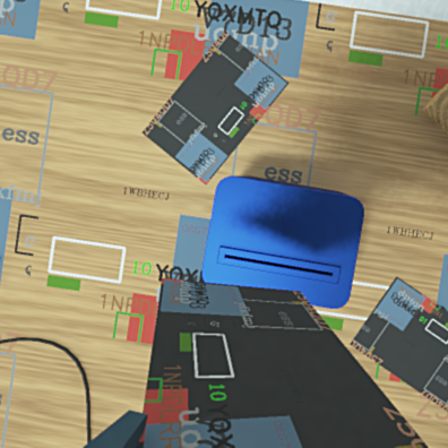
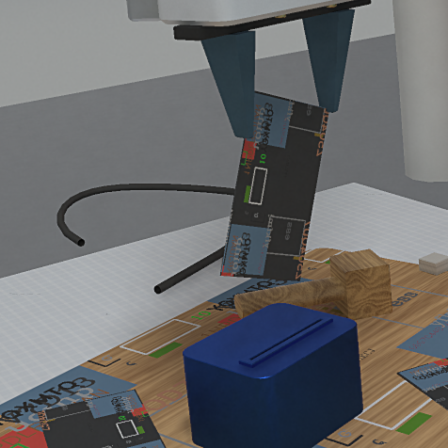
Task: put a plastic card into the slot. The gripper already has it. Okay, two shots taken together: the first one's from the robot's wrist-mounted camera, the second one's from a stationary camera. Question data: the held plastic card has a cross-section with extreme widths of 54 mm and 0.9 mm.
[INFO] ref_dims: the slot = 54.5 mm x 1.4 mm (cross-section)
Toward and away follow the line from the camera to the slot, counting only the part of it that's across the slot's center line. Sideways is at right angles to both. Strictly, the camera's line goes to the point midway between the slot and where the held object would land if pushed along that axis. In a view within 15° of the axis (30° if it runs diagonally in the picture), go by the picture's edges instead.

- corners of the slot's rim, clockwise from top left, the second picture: [250, 358], [319, 319], [321, 319], [252, 358]
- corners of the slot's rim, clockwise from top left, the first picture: [227, 255], [330, 273], [330, 275], [226, 257]
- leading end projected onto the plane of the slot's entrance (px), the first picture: [250, 260]
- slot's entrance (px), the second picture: [287, 338]
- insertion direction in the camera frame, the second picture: [0.09, 0.98, 0.20]

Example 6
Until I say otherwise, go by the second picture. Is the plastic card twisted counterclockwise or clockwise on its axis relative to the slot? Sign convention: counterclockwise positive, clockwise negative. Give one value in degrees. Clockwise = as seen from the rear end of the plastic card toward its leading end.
-4
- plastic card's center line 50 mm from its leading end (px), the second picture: [279, 174]
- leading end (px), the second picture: [261, 278]

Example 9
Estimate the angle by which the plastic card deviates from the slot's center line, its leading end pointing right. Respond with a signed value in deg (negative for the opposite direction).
-15
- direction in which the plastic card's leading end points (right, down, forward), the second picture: [-0.17, 0.98, -0.05]
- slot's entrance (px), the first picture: [278, 265]
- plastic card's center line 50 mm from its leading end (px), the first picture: [271, 374]
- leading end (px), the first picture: [236, 285]
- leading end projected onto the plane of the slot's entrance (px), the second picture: [268, 349]

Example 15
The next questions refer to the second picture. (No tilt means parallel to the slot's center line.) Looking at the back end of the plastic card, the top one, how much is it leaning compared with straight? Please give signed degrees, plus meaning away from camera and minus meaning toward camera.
+15°

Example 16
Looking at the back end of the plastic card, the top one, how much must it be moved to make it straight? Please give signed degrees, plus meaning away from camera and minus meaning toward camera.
-15°
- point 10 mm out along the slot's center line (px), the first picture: [277, 271]

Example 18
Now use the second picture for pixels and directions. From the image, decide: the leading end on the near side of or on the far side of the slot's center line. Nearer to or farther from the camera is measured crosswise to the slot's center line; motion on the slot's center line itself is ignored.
near side

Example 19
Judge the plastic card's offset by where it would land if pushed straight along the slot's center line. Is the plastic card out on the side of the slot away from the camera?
No
